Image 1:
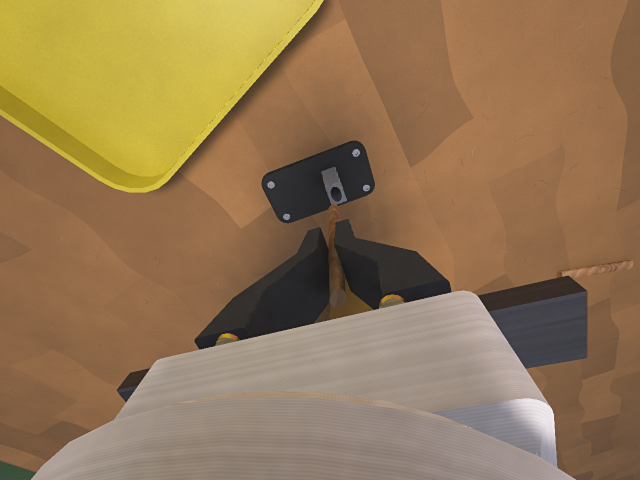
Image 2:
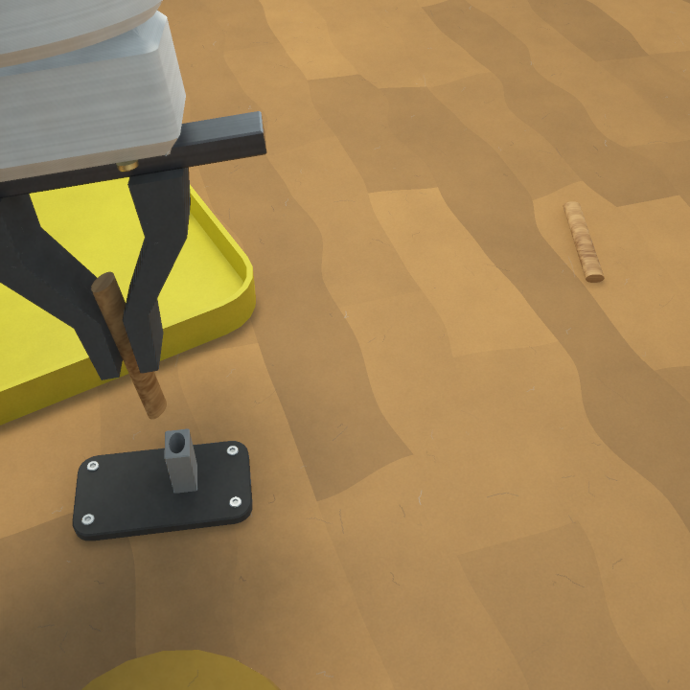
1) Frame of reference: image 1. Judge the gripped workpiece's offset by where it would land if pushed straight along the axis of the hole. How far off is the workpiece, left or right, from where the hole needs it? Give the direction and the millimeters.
4 mm left

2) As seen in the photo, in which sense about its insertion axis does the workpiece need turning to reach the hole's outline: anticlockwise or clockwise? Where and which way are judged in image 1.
anticlockwise

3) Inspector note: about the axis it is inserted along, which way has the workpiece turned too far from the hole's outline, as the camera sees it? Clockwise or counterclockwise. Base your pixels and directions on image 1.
clockwise

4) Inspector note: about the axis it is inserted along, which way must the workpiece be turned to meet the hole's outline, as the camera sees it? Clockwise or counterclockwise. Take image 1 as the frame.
counterclockwise

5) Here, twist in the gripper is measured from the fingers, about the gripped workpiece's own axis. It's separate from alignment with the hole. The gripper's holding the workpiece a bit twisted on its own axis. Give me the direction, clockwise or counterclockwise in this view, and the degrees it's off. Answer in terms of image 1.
Clockwise, 28°

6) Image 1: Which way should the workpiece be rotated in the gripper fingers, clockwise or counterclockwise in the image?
Counterclockwise

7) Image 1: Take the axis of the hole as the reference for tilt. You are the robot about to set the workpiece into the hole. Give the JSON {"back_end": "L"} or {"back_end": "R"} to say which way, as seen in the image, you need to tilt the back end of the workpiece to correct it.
{"back_end": "R"}

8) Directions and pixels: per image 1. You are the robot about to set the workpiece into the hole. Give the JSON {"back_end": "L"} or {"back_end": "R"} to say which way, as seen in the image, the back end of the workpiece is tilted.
{"back_end": "L"}

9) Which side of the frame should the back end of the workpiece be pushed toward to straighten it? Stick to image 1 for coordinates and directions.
Right
